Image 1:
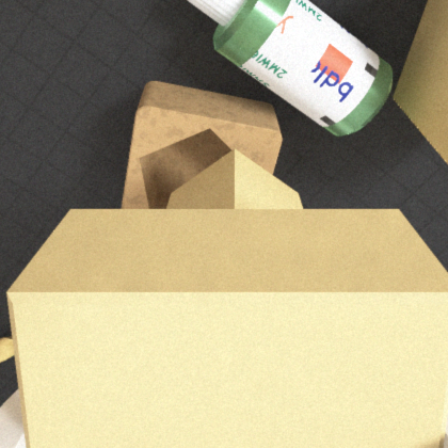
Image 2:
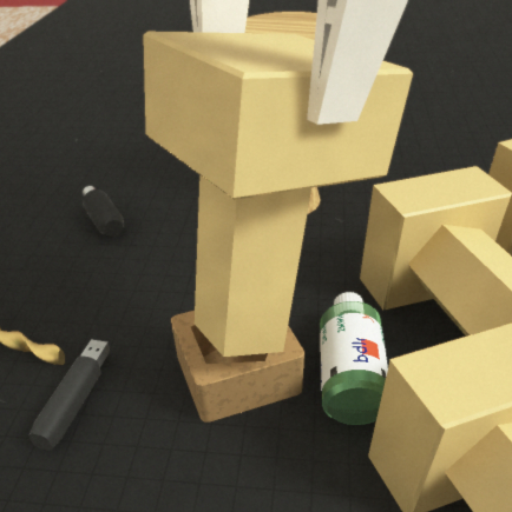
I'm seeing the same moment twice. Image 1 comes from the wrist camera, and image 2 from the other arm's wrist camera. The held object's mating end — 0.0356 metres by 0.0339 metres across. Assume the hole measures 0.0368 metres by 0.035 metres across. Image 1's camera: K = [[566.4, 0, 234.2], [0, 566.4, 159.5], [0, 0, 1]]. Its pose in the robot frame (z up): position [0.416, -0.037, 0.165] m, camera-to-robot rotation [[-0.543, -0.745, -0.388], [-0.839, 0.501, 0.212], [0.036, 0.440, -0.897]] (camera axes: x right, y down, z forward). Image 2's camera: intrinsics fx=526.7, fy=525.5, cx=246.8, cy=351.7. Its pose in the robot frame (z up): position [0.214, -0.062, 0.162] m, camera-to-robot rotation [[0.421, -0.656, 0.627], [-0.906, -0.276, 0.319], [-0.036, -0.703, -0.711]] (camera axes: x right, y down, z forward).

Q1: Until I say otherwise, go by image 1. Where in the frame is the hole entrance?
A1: (197, 186)

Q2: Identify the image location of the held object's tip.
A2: (234, 212)

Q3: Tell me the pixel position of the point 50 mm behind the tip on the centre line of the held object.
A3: (234, 304)

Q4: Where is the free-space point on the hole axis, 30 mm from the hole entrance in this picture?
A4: (194, 243)

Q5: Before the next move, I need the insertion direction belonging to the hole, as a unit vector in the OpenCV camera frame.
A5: [-0.04, -0.44, 0.90]

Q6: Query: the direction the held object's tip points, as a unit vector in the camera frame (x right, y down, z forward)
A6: [0.00, -0.28, 0.96]

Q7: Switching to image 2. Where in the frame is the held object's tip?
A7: (243, 329)

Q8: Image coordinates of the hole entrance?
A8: (235, 334)

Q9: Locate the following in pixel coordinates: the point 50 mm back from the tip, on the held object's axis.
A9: (257, 202)

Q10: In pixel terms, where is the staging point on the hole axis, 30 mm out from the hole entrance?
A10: (230, 275)

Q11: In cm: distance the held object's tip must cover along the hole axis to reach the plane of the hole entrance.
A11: 1.2 cm

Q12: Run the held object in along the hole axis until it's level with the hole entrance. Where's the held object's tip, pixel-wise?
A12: (245, 352)

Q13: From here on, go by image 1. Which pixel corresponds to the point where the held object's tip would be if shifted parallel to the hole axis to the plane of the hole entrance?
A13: (233, 191)

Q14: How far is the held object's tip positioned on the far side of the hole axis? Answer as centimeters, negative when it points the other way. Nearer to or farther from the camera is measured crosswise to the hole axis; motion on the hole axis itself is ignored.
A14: 0.2

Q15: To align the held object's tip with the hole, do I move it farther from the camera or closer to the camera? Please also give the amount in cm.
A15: Closer, 0.2 cm

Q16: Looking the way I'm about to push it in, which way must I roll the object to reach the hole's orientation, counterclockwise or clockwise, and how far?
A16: Clockwise, 12°.

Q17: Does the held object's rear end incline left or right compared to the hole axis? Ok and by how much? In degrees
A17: Left, 2°

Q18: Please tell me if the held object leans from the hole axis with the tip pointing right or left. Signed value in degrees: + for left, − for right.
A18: -2

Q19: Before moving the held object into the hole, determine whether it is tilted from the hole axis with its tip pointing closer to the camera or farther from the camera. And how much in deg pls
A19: Farther, 10°

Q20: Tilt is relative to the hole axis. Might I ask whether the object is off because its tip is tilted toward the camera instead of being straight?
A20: No

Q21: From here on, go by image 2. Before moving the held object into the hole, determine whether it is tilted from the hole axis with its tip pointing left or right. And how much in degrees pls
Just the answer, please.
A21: Left, 8°

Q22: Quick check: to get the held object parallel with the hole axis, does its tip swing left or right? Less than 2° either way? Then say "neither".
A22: Right

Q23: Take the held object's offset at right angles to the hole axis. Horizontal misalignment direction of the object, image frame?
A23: right

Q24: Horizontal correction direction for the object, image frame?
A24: left

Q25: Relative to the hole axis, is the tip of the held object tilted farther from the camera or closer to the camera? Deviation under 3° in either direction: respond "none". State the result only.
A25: Closer

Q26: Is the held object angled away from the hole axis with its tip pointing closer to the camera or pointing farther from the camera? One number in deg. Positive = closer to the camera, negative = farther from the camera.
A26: 7
